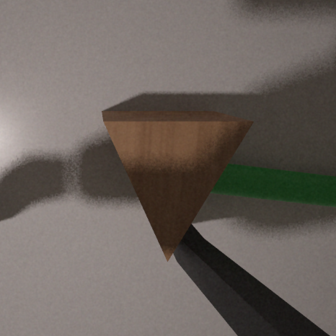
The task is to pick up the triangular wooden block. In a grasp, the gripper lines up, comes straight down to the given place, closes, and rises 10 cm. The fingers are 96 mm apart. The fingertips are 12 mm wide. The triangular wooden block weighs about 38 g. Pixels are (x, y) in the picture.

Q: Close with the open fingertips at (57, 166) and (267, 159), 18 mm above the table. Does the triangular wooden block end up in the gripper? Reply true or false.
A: true
